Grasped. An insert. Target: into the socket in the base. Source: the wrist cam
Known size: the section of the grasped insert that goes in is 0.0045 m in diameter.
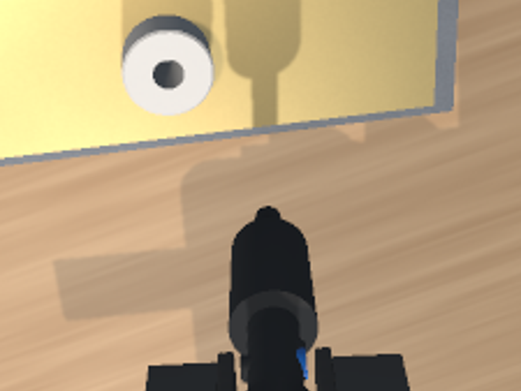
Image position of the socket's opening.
[168, 74]
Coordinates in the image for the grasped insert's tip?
[267, 217]
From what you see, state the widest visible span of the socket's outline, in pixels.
32 px
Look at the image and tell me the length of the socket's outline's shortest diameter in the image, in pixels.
29 px
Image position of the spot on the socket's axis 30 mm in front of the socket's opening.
[178, 162]
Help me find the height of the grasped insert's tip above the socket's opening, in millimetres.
3.1 mm
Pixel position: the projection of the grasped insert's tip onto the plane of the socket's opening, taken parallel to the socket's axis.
[265, 207]
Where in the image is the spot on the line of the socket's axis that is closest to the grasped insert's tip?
[169, 81]
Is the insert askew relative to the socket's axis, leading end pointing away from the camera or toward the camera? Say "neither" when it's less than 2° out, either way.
away
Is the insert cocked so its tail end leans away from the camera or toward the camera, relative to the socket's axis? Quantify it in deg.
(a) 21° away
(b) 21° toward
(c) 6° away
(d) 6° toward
d
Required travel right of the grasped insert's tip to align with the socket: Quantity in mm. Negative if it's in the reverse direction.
-11.1
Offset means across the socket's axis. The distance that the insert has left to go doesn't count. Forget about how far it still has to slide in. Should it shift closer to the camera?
Yes
